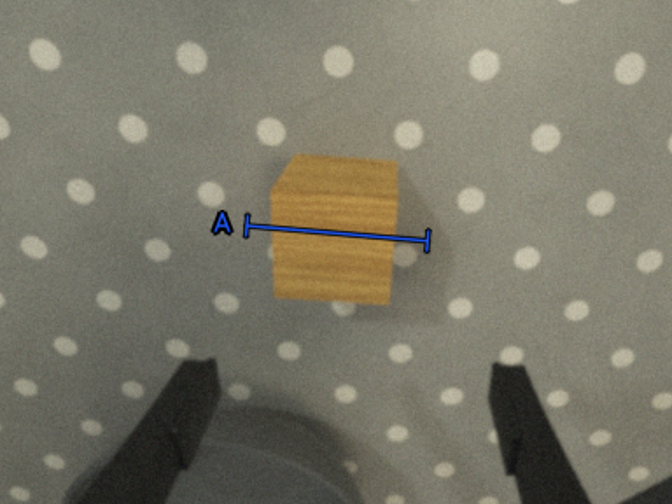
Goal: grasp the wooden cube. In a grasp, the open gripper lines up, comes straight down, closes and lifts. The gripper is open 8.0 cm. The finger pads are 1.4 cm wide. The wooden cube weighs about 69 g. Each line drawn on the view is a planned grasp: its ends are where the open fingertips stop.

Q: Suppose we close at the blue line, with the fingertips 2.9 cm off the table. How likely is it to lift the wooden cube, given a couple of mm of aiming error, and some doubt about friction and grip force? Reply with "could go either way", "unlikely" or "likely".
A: likely
